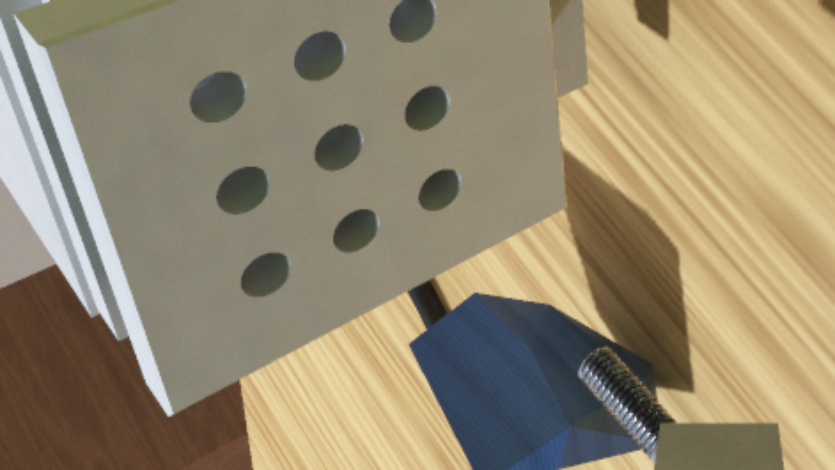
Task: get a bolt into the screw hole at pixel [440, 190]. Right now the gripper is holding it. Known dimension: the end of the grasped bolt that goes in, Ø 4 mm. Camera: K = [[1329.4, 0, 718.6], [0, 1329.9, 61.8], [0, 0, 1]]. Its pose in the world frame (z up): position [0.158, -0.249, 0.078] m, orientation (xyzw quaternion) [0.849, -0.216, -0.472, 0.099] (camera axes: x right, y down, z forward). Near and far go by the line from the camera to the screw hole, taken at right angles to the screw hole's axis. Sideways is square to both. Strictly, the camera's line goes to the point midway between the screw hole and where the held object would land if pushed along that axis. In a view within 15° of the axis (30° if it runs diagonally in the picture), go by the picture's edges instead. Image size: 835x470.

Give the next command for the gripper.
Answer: Tilt the bolt's back end 4° up in the image and 7° toward the camera, pivoting on its tip. Shift the bolt 1.7 mm up in the image and 5.2 mm toward the camera. Then slide it straight in.

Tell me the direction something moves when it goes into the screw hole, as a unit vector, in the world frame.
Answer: [-0.71, 0.71, 0.00]

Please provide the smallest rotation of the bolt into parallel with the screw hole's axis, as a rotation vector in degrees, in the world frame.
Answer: [0, 0, 8]

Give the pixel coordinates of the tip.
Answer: [594, 362]

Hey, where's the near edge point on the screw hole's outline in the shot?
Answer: [427, 178]

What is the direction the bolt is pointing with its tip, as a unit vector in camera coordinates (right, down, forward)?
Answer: [-0.64, -0.55, 0.54]

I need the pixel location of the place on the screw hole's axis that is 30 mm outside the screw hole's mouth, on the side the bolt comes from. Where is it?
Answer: [616, 357]

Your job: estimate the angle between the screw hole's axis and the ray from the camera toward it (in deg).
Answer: 46°

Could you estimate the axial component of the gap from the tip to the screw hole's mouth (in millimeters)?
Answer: 25.0 mm

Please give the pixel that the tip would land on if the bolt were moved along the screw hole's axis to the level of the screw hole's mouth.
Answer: [453, 226]

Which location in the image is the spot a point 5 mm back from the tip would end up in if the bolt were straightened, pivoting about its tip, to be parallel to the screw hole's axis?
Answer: [627, 393]

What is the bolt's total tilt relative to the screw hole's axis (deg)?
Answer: 8°
